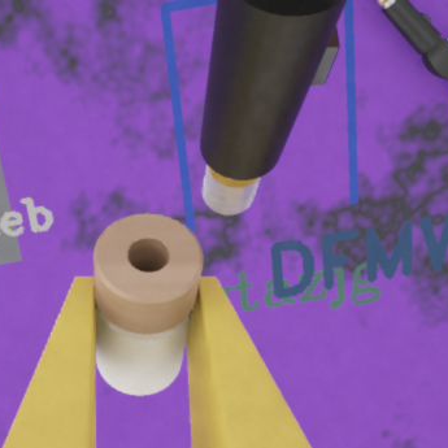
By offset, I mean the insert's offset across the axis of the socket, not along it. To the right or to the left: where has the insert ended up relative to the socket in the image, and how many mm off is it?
To the right, 5.7 mm
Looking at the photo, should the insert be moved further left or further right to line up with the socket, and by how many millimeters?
Further left, 5.7 mm
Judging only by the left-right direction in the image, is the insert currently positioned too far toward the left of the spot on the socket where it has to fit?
No
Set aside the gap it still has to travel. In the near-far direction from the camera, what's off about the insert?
It's too near the camera.
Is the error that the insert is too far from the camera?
No
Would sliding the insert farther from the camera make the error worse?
No
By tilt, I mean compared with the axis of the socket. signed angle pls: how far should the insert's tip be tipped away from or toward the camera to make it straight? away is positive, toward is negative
-8°
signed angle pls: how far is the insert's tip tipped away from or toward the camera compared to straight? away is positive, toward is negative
+8°
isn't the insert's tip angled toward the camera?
no
